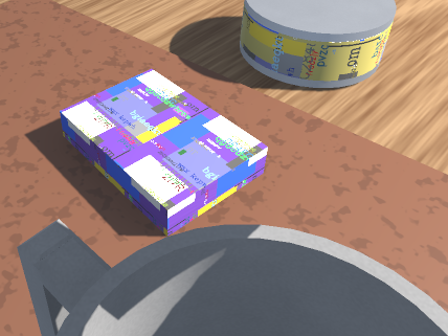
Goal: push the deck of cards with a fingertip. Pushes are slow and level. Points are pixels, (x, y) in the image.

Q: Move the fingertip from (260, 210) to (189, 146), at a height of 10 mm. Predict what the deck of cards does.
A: It slides, and turns counterclockwise by about 20° (seen from above).
